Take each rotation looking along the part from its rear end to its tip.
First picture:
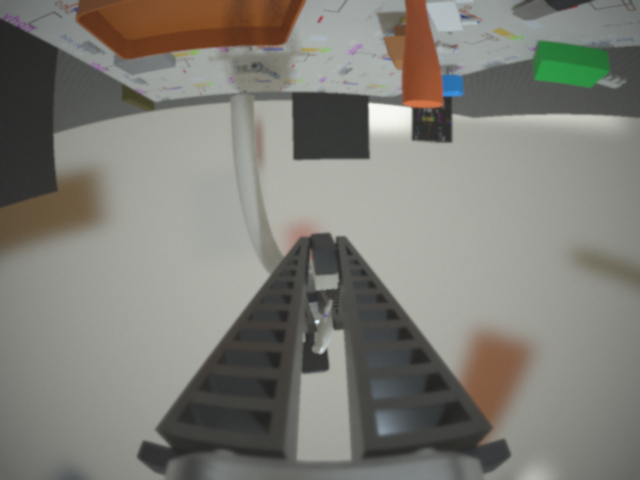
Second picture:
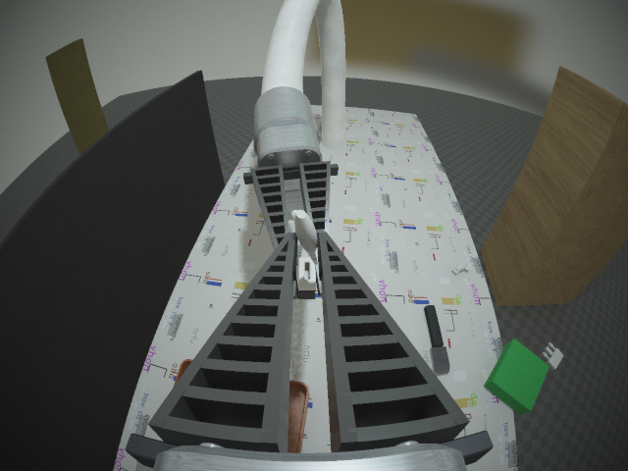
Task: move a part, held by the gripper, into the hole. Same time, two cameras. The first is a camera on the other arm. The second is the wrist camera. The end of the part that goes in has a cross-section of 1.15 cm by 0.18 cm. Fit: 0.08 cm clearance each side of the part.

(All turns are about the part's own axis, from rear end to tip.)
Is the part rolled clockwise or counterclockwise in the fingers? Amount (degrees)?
Counterclockwise, 24 degrees
